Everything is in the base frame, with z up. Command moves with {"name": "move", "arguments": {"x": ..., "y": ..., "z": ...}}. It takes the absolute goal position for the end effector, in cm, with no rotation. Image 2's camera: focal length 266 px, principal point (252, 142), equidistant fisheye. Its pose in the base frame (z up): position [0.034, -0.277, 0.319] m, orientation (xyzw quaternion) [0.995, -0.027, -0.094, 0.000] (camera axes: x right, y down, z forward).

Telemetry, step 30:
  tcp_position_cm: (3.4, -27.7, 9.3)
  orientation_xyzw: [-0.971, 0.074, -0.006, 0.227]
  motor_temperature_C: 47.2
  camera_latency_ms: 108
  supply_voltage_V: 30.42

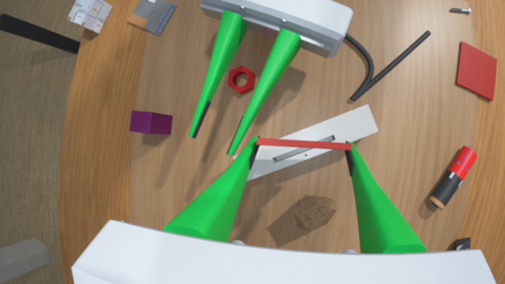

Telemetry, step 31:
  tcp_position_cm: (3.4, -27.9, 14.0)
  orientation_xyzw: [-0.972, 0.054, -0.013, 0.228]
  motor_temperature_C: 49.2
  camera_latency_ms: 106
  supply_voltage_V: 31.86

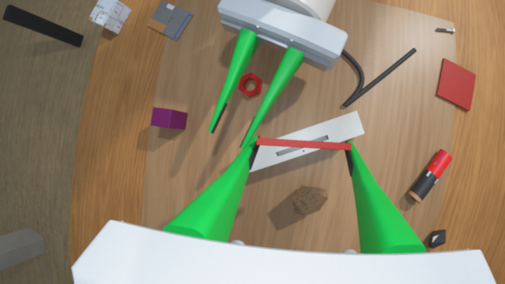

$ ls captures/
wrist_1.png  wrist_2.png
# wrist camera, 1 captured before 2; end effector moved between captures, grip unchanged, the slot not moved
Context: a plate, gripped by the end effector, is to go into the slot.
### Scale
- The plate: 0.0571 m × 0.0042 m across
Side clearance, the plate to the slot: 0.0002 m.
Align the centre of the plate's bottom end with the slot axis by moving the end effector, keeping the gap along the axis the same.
{"name": "move", "arguments": {"x": 3.6, "y": -28.1, "z": 14.0}}

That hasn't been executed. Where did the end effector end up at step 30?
(3.4, -27.7, 9.3)
